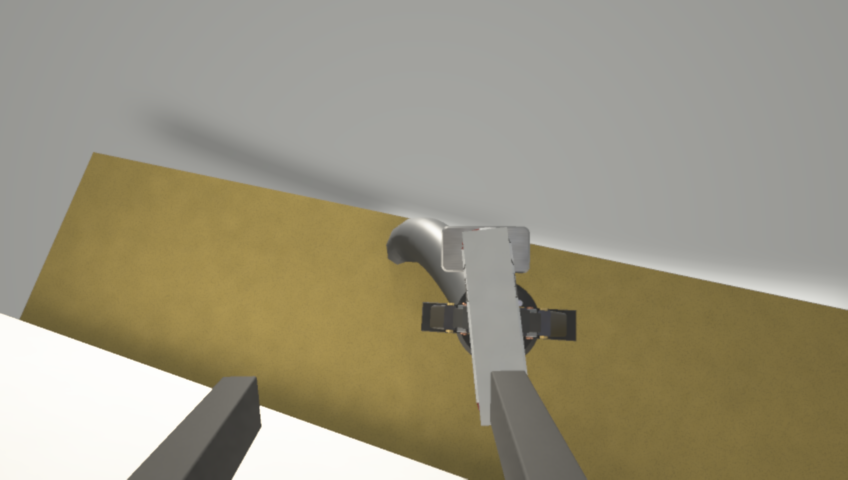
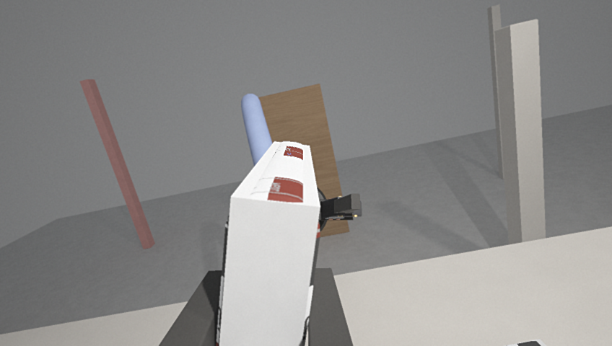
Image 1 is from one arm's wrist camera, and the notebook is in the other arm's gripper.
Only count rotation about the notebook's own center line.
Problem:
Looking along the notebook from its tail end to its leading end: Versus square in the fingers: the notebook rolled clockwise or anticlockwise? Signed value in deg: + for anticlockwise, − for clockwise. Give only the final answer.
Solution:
-8
